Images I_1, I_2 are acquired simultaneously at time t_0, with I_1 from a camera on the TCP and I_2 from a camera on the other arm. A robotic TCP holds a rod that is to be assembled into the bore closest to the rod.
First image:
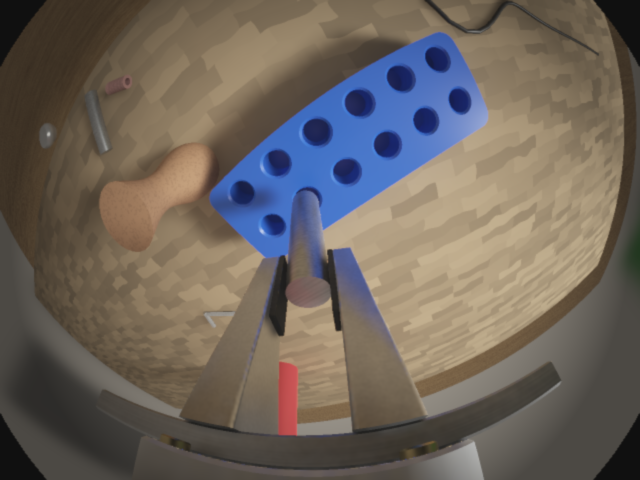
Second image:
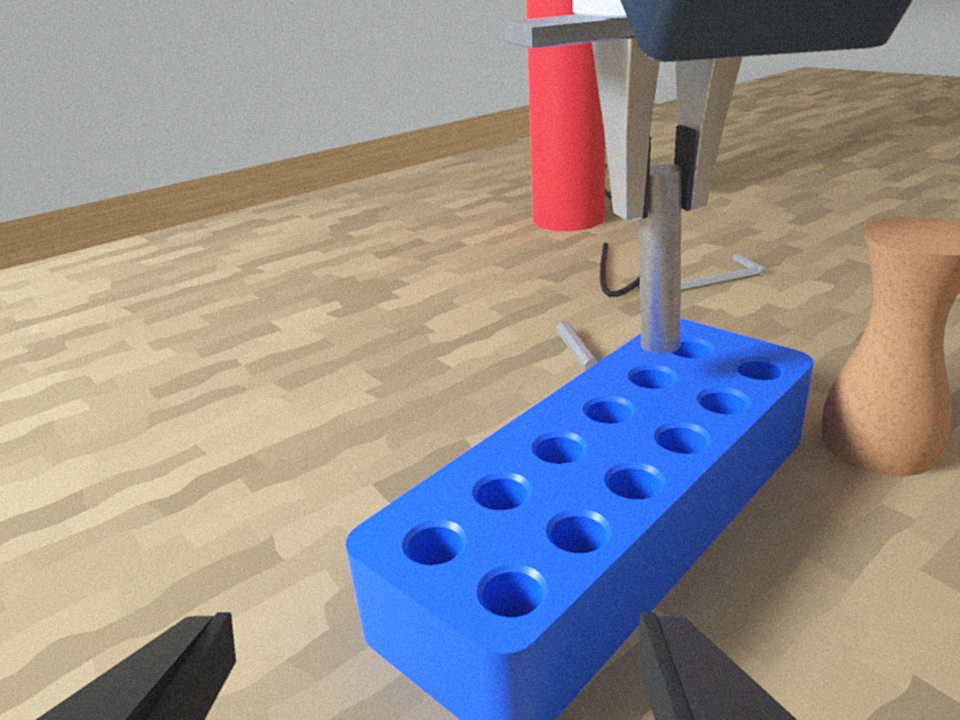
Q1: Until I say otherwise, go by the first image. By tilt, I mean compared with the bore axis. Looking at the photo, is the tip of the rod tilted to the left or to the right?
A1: To the left.
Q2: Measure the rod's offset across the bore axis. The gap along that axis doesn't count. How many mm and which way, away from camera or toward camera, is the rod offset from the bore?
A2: 5.1 mm toward the camera.
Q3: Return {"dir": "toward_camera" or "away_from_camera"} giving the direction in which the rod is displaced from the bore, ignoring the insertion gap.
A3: {"dir": "toward_camera"}
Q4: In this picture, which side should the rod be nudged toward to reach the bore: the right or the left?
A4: It should be nudged toward the right.
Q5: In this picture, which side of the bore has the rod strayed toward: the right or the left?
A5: It has strayed toward the left.
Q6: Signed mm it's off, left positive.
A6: 1.0 mm
